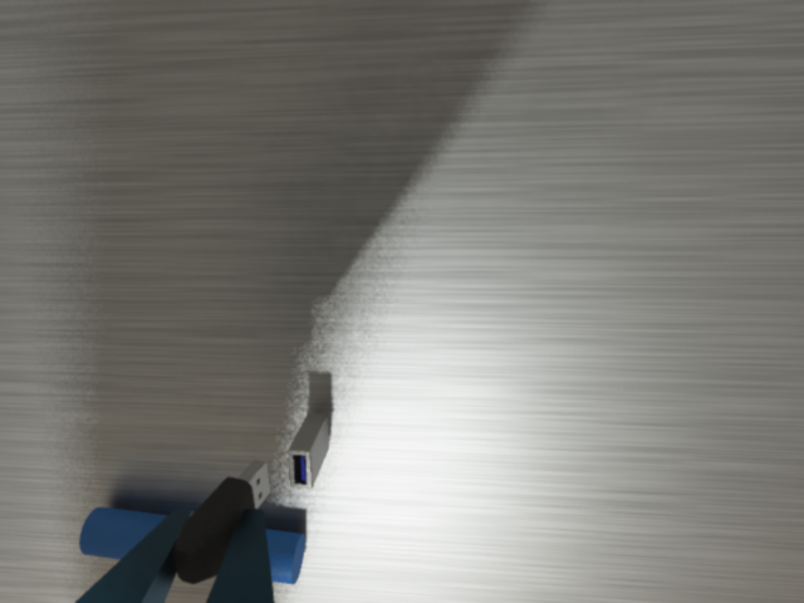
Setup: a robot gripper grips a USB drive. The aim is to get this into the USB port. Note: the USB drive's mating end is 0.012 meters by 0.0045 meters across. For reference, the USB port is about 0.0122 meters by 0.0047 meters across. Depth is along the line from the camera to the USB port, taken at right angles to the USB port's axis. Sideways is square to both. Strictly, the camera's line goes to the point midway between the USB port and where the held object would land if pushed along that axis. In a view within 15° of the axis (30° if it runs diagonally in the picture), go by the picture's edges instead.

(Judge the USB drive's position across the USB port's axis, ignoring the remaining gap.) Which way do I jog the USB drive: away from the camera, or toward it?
away

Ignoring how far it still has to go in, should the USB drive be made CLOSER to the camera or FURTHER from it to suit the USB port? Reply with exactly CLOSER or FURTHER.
FURTHER

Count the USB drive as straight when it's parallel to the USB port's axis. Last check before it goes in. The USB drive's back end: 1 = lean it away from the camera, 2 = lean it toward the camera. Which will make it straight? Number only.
2

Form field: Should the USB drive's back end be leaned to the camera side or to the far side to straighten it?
The back end should be leaned 8.0° to the camera side.

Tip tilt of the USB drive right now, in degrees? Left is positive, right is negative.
-9.0°

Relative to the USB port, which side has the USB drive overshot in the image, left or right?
Left

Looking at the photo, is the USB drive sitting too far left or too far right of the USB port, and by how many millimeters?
Too far left, 10.2 mm

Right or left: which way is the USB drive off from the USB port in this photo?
It's off to the left.
